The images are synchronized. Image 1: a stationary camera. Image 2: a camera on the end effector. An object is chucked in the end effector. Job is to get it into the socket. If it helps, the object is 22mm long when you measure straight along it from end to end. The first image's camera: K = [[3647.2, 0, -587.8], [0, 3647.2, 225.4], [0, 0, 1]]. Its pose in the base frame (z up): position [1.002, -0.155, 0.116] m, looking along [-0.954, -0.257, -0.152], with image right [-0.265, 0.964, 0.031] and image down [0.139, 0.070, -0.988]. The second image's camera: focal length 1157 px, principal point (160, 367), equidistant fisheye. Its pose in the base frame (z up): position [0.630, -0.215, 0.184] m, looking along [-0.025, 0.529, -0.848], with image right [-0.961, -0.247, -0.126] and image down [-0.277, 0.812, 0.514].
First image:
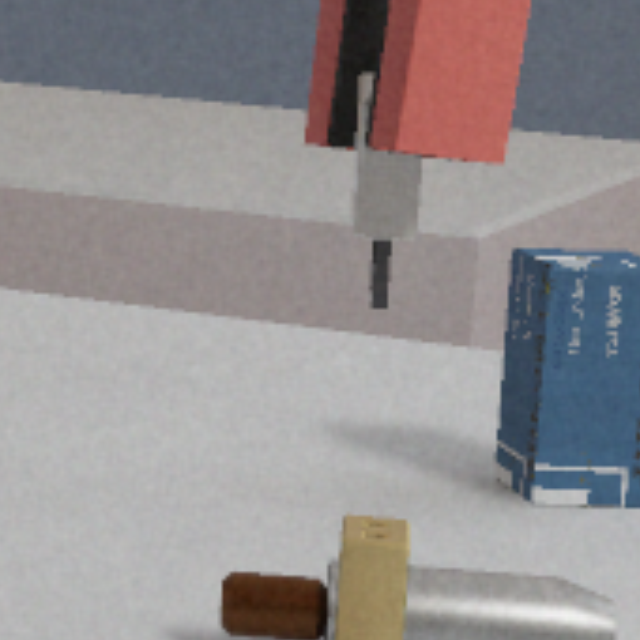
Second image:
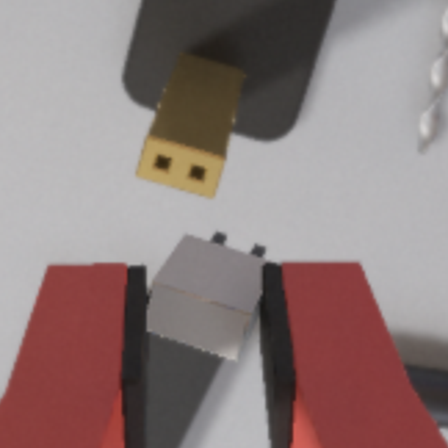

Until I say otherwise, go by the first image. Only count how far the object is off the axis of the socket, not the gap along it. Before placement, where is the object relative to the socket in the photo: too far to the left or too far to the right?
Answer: It's too far to the left.

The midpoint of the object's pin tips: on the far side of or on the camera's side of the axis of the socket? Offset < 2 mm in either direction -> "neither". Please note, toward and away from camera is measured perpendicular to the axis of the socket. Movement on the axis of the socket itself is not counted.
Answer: Far side

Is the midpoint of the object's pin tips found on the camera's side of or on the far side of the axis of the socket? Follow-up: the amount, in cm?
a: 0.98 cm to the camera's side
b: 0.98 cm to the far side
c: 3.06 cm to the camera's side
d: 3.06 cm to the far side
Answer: b

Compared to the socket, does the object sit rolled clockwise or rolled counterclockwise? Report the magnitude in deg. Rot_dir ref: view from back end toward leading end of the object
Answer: Counterclockwise, 3 deg

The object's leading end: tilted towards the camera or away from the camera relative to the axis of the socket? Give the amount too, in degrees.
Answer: Away, 9 deg

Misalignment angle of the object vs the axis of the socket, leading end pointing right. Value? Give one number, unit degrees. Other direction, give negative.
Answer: 0

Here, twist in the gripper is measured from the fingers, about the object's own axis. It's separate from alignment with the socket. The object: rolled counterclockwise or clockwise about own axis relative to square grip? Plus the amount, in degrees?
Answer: Clockwise, 14 deg
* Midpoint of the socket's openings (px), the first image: (376, 528)
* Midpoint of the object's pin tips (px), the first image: (378, 298)
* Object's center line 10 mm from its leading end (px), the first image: (384, 205)
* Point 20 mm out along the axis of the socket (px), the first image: (390, 332)
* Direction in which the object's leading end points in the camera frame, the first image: [0.01, 0.95, 0.30]
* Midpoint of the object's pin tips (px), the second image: (239, 244)
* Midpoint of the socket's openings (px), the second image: (179, 168)
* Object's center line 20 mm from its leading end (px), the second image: (200, 312)
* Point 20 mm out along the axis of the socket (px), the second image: (162, 226)
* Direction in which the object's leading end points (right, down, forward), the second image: [0.27, -0.46, 0.84]
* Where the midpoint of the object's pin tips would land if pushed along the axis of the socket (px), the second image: (250, 179)
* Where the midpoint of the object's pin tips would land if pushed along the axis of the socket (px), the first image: (363, 506)
